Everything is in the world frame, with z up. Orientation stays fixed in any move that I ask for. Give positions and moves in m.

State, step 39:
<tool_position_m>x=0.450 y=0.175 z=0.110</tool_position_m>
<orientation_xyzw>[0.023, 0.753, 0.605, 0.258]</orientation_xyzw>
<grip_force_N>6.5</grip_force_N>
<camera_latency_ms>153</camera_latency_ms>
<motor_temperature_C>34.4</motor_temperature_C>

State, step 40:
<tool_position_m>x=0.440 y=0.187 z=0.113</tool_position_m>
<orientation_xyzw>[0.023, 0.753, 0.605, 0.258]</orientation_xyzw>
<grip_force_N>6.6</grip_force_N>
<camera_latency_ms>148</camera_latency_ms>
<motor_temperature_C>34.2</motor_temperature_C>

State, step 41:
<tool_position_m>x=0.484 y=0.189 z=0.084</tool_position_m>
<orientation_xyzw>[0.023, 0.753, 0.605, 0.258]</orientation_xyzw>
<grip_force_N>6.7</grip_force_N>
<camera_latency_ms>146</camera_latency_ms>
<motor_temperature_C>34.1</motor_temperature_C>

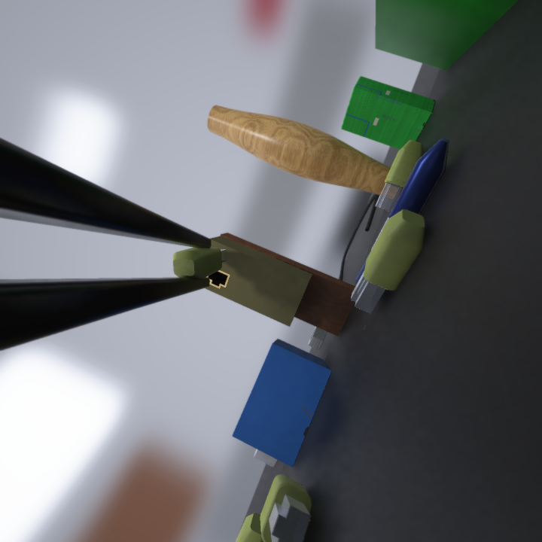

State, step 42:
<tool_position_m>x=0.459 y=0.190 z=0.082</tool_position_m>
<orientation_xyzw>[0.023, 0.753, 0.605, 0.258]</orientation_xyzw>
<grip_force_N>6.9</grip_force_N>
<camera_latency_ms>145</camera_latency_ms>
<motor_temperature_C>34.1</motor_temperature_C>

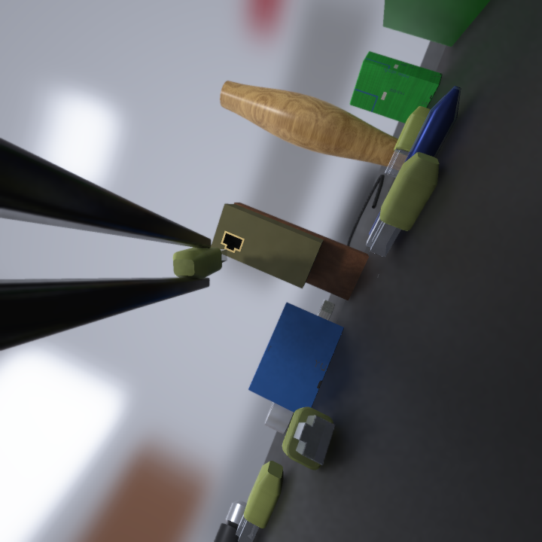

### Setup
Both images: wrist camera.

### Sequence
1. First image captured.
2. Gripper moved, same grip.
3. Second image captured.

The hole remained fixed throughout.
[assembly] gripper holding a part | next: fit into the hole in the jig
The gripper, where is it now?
x=0.459 y=0.190 z=0.082

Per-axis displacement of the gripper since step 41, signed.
x=-0.025 y=0.001 z=-0.002

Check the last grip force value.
6.9 N
